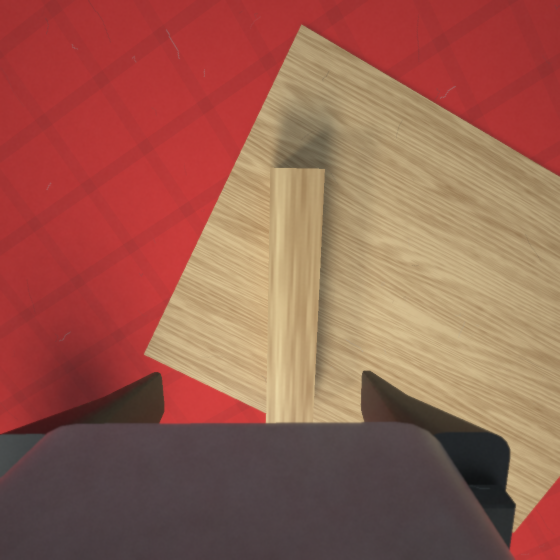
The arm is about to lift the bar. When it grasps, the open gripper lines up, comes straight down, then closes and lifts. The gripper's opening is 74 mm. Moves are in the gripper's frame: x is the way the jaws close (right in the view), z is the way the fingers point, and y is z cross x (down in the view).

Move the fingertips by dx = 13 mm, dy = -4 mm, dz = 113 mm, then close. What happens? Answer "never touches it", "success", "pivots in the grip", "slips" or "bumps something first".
success

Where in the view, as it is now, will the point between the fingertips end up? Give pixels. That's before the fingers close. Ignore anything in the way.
(291, 300)

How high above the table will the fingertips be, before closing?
13 mm
